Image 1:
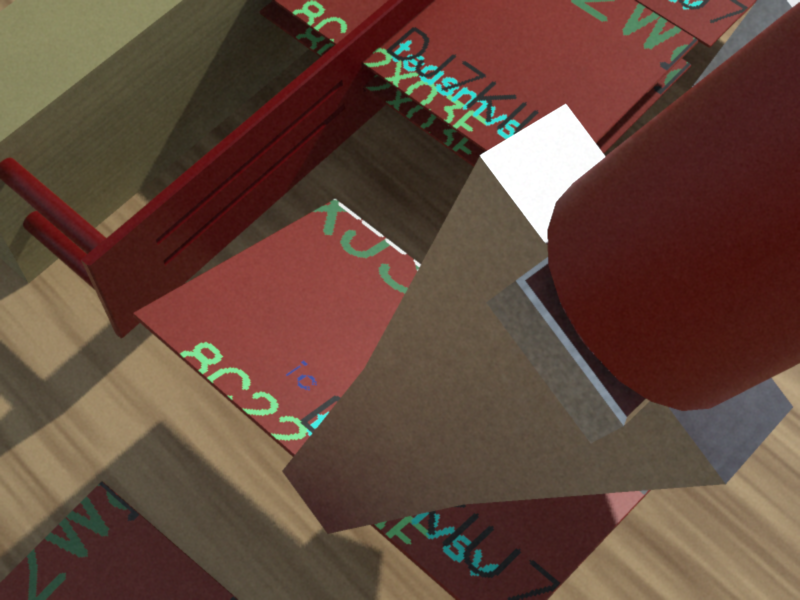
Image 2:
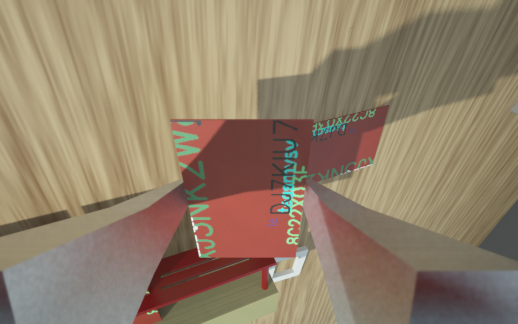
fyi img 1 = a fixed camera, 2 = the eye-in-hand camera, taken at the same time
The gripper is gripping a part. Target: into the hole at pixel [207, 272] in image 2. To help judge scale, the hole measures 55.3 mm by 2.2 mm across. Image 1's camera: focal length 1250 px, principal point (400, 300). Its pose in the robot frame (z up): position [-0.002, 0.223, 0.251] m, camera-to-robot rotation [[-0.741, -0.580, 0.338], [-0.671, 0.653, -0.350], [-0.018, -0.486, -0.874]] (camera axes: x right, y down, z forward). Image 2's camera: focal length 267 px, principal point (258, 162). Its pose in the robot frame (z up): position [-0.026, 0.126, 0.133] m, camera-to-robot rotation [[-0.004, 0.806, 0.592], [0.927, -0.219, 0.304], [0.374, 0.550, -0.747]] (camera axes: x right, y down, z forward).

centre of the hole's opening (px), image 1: (253, 159)
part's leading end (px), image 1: (240, 252)
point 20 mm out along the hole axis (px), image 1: (320, 212)
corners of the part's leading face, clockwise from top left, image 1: (138, 309), (330, 200), (329, 204), (138, 312)
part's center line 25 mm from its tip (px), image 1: (335, 330)
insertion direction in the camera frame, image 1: [-0.74, -0.58, 0.34]
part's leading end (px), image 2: (247, 257)
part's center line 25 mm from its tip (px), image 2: (246, 227)
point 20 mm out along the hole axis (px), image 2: (203, 253)
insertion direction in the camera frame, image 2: [0.00, 0.81, 0.59]
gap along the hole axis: 0.0216 m
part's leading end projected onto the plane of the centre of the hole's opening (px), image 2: (248, 278)
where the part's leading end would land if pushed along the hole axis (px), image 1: (164, 190)
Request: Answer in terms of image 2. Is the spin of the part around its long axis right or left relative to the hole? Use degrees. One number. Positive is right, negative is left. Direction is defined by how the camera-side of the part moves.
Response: -22
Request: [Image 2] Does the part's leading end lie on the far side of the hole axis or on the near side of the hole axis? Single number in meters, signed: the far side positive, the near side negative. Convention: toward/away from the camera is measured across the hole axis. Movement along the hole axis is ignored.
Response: -0.0088
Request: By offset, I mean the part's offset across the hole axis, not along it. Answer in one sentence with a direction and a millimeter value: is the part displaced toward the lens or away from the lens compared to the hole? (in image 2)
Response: It is displaced 8.8 mm toward the lens.
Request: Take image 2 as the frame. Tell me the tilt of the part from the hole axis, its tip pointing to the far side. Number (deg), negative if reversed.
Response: 0
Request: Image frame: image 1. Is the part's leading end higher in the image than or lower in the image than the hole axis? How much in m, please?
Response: 0.0162 m lower
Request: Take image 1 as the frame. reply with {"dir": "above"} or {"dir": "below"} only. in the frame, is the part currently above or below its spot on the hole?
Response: {"dir": "below"}
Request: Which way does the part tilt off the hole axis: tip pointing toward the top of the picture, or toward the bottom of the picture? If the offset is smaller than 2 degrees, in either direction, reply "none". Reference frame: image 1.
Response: none
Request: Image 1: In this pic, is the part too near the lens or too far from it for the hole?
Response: Too near
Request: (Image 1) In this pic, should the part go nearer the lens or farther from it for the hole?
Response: Farther
